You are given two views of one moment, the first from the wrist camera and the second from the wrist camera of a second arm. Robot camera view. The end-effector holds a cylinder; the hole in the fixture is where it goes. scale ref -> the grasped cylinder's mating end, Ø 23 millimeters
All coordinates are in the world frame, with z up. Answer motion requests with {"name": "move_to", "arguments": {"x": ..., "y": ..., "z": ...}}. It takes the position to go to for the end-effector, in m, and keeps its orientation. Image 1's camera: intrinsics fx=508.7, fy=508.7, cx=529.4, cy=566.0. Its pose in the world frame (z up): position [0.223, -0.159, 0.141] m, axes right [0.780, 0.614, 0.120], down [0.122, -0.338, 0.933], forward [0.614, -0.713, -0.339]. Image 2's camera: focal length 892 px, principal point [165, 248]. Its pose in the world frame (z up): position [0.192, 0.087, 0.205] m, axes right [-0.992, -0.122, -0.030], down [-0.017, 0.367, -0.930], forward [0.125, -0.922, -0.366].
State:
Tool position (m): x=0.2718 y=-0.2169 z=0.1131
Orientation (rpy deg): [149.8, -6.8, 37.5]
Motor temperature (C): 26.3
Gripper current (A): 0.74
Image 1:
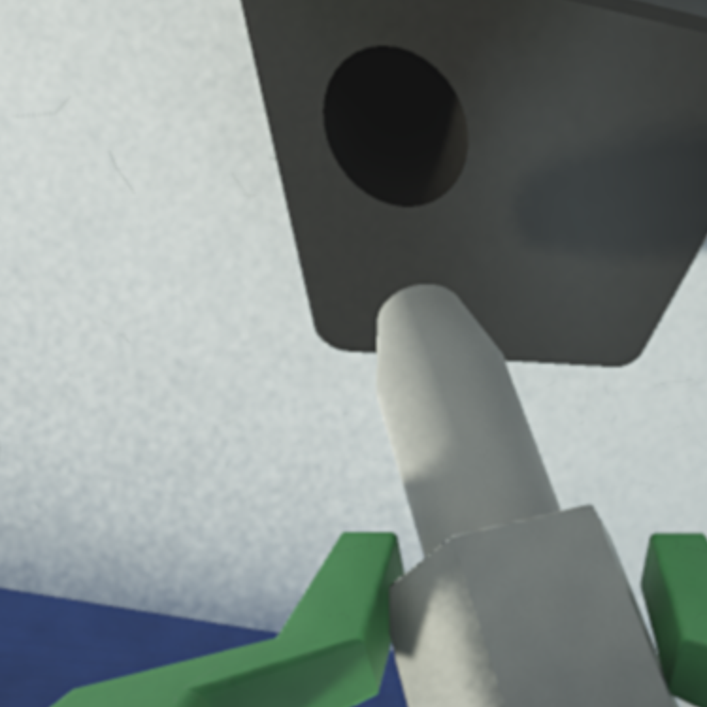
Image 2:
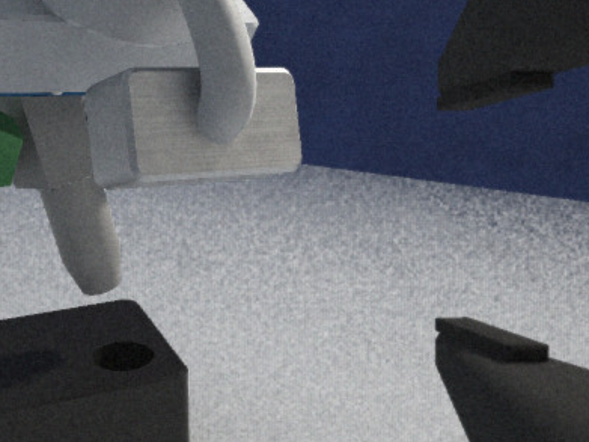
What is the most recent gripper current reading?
0.74 A

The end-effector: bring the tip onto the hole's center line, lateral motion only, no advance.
{"name": "move_to", "arguments": {"x": 0.2623, "y": -0.2043, "z": 0.1131}}

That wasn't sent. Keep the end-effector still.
{"name": "move_to", "arguments": {"x": 0.2718, "y": -0.2169, "z": 0.1131}}
